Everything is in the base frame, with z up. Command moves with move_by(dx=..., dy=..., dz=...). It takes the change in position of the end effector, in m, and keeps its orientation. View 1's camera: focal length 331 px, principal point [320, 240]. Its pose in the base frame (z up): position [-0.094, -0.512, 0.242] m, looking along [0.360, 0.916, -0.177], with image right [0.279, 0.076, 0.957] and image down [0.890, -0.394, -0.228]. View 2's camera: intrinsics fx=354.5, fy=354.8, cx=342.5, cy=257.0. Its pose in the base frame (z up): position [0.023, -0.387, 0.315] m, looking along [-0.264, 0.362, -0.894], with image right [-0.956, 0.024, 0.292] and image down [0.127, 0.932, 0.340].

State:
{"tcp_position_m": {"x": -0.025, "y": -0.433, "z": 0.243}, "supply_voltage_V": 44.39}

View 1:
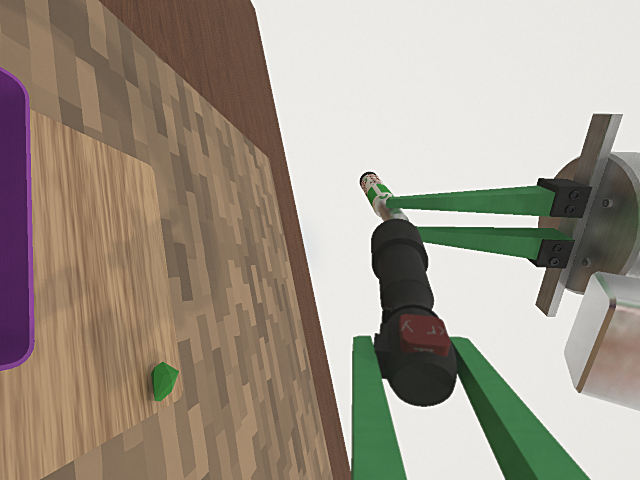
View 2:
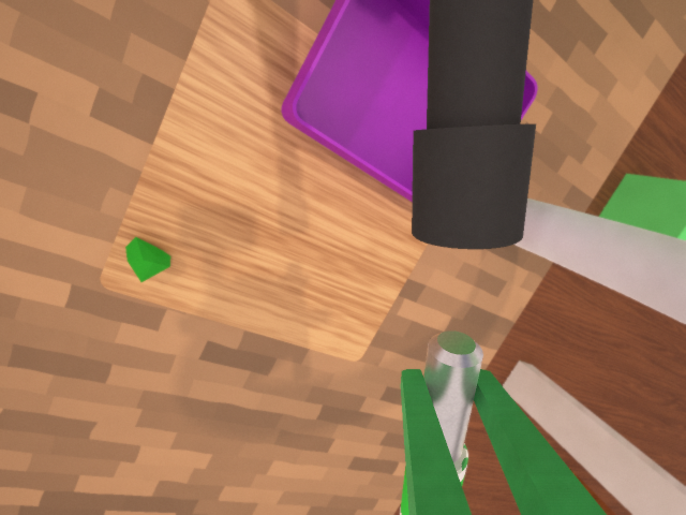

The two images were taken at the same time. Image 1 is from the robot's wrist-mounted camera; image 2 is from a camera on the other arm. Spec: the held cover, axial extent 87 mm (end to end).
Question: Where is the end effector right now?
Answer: {"x": -0.025, "y": -0.433, "z": 0.243}

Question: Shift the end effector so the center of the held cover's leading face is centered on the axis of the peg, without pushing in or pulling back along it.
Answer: move_by(dx=0.003, dy=0.001, dz=0.007)
